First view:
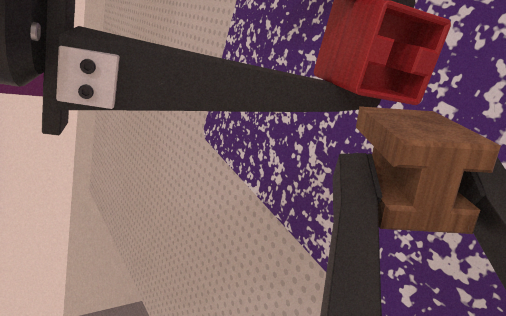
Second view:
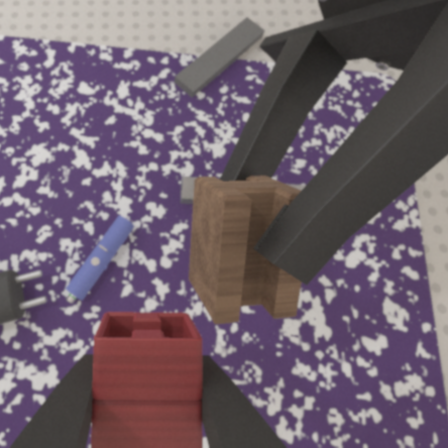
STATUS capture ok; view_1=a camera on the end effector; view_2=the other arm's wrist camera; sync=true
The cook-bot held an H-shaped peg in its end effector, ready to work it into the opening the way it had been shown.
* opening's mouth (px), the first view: (404, 57)
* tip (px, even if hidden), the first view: (388, 143)
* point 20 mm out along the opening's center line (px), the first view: (446, 67)
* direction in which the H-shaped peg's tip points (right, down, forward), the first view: [0.00, -0.35, 0.94]
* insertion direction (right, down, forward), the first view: [-0.35, -0.40, 0.85]
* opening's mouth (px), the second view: (147, 323)
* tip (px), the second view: (237, 299)
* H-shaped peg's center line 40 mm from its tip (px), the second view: (248, 188)
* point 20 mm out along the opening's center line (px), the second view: (148, 265)
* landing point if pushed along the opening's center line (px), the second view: (237, 325)
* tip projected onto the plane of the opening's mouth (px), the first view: (373, 135)
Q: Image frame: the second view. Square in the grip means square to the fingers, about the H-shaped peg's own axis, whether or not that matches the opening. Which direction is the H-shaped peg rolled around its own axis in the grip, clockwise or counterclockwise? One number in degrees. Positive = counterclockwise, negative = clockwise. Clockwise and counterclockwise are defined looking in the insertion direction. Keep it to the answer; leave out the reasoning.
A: -5
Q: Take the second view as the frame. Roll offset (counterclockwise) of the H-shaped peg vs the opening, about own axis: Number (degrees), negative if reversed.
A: 9
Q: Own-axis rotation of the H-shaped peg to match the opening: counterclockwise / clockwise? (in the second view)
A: clockwise
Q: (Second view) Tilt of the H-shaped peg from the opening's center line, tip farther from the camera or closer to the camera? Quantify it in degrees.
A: farther, 20°
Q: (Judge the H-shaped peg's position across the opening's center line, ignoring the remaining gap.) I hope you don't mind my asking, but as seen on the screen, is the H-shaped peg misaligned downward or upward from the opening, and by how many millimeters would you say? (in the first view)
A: Downward, 31.3 mm
